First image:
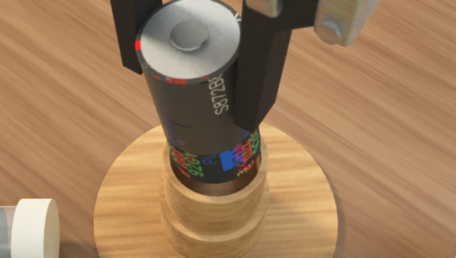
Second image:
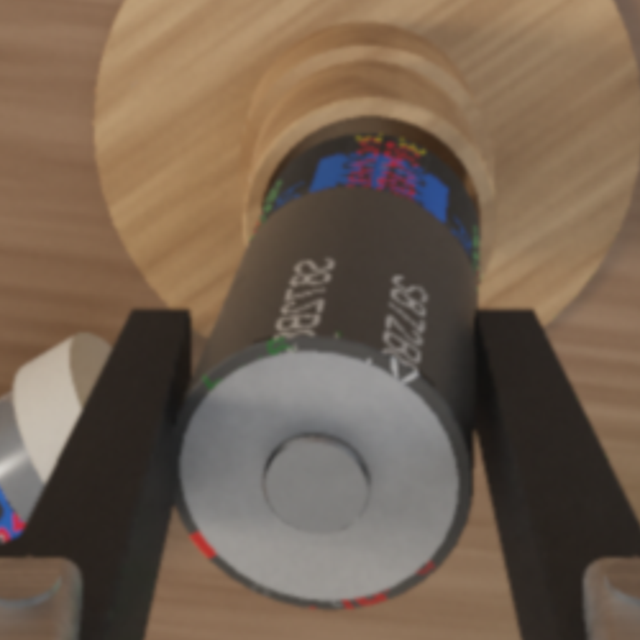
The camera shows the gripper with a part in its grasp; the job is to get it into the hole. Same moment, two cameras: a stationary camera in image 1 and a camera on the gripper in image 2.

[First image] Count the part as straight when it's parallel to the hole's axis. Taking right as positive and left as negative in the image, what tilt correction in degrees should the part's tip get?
-8°
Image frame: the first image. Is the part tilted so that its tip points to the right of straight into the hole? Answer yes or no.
yes
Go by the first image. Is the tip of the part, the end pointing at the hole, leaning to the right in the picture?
Yes
